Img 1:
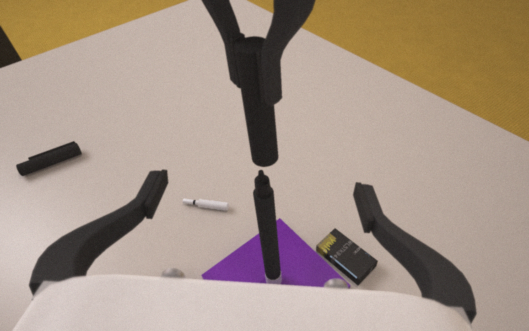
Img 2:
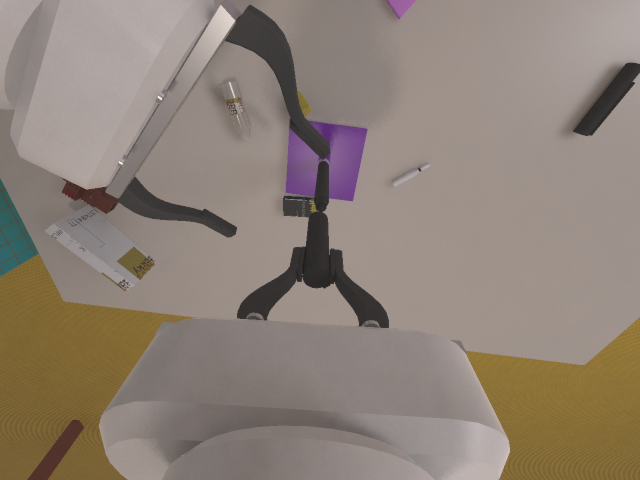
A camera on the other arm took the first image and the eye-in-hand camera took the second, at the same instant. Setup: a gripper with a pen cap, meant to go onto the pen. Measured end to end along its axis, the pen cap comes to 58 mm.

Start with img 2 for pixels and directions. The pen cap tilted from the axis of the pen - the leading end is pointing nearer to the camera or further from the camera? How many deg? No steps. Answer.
0°

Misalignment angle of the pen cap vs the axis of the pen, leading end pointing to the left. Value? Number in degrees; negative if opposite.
1

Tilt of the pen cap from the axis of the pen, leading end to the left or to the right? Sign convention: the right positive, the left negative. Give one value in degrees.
-1

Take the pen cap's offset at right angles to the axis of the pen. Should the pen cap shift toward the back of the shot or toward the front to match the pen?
Toward the front

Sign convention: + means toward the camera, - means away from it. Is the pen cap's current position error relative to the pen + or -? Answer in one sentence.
The error is -.
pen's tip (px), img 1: [260, 171]
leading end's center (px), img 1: [265, 157]
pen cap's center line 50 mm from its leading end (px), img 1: [253, 63]
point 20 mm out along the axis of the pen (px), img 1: [257, 141]
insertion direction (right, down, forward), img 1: [0.07, 0.68, 0.73]
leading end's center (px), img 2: [318, 220]
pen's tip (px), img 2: [320, 210]
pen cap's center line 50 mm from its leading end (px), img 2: [316, 267]
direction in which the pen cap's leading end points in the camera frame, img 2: [0.01, -0.53, 0.85]
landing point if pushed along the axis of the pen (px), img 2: [318, 214]
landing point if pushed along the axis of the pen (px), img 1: [266, 170]

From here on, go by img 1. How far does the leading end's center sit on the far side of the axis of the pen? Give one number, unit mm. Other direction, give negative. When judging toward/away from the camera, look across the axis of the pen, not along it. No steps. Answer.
0.6

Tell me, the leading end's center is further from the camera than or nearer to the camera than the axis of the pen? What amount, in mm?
further, 0.6 mm
